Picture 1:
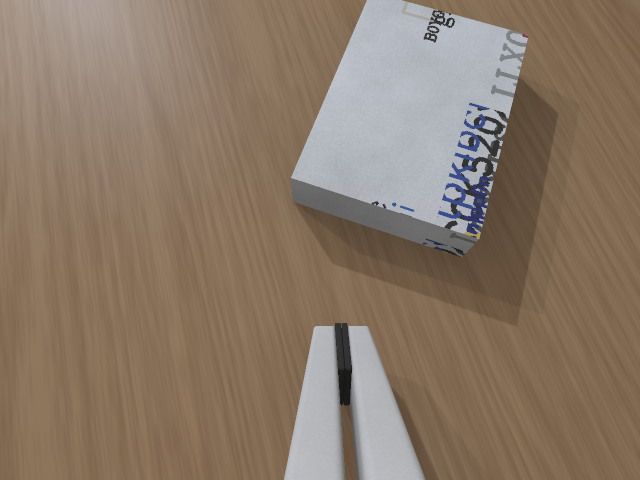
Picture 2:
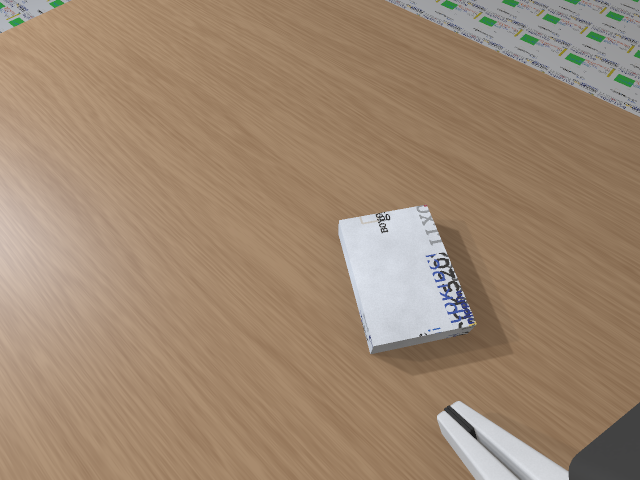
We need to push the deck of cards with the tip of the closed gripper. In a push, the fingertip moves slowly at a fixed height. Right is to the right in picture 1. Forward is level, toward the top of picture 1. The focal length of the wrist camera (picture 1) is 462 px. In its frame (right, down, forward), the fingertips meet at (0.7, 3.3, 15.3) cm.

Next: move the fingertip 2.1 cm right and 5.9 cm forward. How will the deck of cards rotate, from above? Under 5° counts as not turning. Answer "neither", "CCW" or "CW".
neither

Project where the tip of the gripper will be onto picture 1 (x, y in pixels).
(392, 183)

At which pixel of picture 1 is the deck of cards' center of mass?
(413, 116)

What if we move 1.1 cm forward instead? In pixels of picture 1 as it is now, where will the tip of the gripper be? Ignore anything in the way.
(338, 308)
